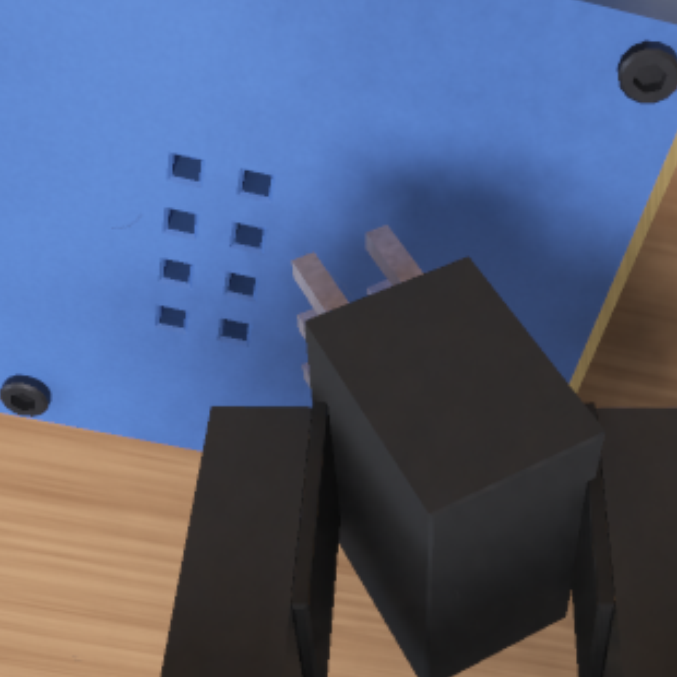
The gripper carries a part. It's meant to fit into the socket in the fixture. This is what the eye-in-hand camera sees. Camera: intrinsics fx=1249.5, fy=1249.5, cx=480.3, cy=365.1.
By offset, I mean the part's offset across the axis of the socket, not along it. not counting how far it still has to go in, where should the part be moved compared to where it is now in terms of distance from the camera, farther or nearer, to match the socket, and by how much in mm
farther, 11.4 mm

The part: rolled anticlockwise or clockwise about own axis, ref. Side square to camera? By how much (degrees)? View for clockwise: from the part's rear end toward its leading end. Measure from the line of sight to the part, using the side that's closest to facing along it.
19.1° clockwise

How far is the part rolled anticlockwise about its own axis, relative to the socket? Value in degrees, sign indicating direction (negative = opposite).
+12.7

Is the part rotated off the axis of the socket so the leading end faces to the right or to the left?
Left

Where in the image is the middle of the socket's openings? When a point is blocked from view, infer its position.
(211, 256)

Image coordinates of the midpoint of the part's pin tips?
(345, 329)

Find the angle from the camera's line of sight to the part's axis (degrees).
53.7

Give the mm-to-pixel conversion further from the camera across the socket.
6.2

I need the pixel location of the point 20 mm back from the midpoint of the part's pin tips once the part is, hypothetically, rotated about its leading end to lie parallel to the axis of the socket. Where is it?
(319, 474)

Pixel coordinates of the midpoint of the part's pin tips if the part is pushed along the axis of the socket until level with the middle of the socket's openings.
(365, 220)
